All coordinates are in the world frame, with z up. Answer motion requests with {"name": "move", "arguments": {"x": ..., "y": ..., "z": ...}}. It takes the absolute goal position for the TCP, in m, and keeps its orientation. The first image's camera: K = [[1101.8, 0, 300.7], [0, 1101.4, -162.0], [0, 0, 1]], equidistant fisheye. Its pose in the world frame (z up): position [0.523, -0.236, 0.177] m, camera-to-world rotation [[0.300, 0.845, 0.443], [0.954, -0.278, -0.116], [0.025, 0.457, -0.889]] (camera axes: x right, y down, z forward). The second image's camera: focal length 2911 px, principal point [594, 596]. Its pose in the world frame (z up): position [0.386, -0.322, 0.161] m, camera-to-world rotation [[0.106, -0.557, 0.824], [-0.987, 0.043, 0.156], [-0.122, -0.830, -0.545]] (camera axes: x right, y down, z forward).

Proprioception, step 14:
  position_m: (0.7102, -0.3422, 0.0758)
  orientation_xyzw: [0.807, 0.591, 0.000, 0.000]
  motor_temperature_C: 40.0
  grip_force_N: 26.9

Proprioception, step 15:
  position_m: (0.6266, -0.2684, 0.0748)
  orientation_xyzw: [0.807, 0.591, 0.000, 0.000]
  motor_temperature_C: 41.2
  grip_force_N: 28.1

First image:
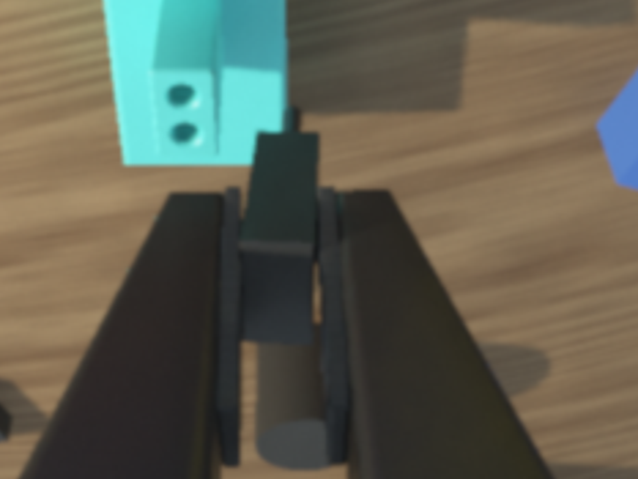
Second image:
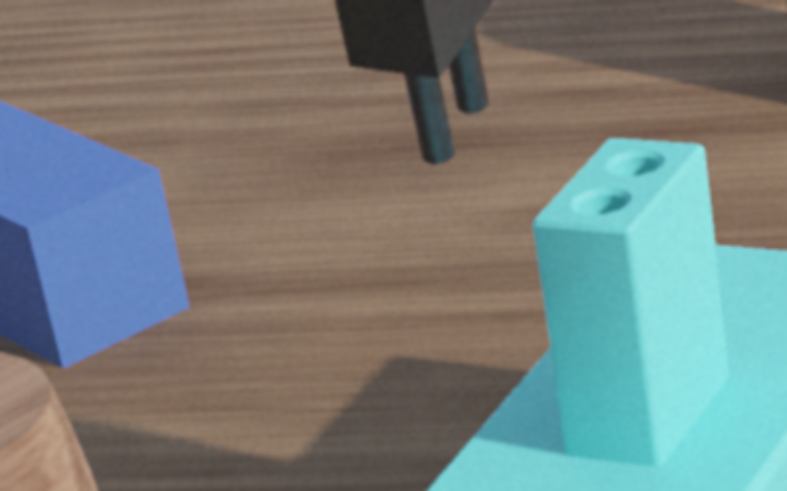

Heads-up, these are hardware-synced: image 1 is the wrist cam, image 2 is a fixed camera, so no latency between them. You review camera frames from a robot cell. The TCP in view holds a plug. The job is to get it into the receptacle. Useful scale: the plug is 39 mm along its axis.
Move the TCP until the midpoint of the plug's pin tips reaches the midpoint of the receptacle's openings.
{"name": "move", "arguments": {"x": 0.6204, "y": -0.2840, "z": 0.0712}}
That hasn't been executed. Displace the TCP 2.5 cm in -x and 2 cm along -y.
{"name": "move", "arguments": {"x": 0.6016, "y": -0.2884, "z": 0.0748}}
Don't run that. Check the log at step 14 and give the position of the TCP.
(0.7102, -0.3422, 0.0758)
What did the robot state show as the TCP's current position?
(0.6266, -0.2684, 0.0748)
